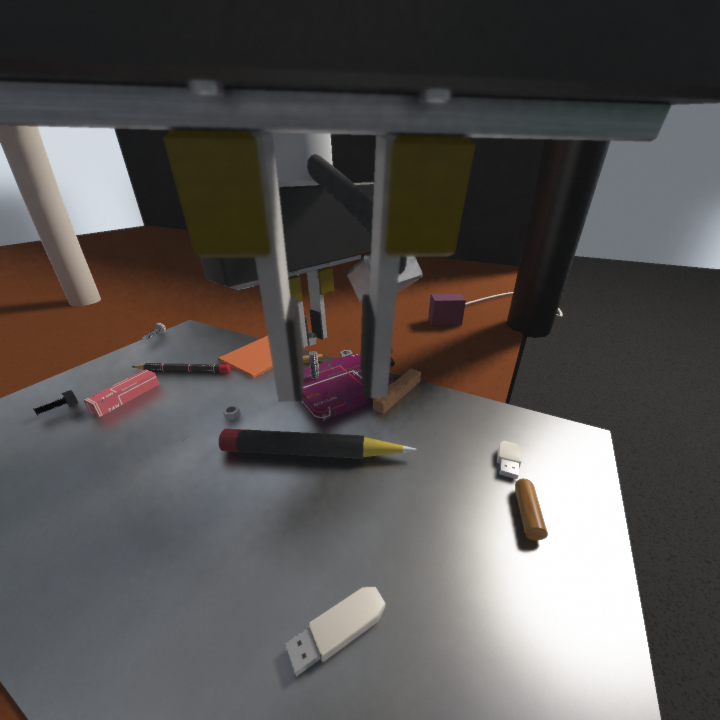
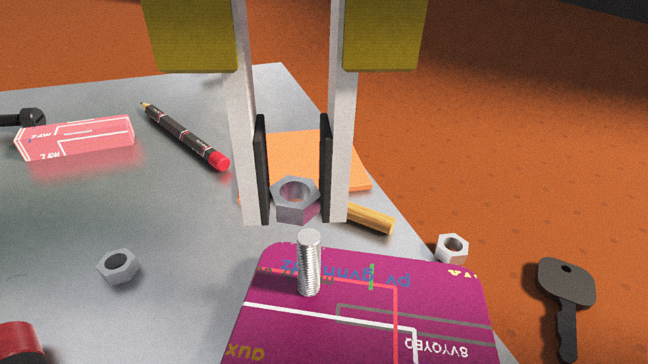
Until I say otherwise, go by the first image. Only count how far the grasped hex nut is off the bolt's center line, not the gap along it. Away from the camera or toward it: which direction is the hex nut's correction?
Away from the camera.
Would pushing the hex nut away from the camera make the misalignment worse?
No
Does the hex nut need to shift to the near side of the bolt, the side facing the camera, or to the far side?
far
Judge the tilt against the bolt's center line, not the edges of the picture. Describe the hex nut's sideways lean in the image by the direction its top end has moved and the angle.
Right, 3.7°
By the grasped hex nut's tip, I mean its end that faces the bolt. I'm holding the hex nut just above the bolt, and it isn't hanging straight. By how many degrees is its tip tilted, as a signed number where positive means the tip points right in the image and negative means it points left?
-3.7°
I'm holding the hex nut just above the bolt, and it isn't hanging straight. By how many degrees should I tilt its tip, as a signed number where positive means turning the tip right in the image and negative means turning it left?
3.7°
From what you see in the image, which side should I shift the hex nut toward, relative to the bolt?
The right
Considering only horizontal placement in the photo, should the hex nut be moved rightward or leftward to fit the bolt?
It should be moved rightward.
